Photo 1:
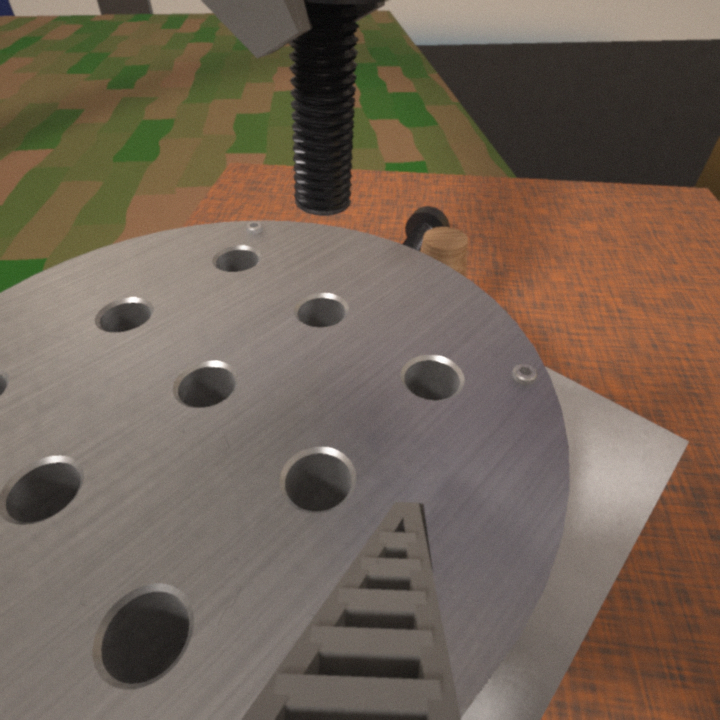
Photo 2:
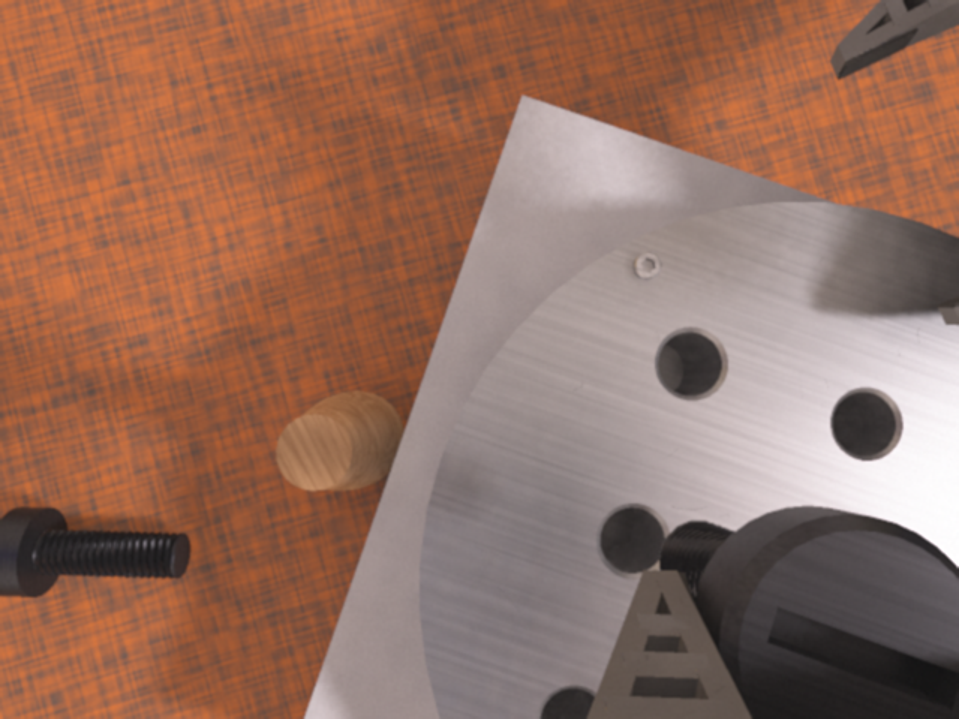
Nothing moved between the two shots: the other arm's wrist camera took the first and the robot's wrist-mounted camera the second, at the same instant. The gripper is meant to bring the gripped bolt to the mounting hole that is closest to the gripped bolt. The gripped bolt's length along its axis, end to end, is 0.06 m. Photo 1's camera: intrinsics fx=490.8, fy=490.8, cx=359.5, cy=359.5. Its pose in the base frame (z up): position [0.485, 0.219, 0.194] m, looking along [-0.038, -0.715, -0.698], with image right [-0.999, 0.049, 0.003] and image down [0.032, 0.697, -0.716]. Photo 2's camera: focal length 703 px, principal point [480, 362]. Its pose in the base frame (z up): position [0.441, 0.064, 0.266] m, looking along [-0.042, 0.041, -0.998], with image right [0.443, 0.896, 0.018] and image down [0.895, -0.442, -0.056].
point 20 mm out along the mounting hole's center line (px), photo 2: [654, 558]
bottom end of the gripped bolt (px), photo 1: [322, 203]

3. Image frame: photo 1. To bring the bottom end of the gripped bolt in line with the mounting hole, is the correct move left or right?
left

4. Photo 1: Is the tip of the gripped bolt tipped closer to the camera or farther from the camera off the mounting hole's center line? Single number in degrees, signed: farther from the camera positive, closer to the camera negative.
0
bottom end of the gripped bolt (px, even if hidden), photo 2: [698, 561]
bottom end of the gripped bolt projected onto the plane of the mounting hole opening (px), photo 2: [644, 524]

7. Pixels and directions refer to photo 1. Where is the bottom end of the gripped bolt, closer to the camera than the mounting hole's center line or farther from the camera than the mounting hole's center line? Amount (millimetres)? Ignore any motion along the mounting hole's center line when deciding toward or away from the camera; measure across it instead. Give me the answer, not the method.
closer, 4.5 mm

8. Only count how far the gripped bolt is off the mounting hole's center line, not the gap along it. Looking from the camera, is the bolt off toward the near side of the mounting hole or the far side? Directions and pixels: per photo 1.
Near side
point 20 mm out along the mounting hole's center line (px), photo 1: [318, 259]

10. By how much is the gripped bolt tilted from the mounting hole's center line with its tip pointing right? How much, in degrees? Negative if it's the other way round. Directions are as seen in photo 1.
-3
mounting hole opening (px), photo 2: [633, 541]
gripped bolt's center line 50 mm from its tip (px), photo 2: [821, 633]
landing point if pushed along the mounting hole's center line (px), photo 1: [328, 317]
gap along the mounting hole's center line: 41.1 mm
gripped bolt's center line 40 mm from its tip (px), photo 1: [323, 34]
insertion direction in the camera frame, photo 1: [0.00, 0.72, 0.70]
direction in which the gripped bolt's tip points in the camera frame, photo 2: [0.01, 0.11, 0.99]
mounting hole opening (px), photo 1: [321, 309]

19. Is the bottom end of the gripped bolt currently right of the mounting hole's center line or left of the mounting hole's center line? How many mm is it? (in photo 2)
right, 2.9 mm

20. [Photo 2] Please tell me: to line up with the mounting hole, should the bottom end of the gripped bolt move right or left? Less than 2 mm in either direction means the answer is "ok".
left
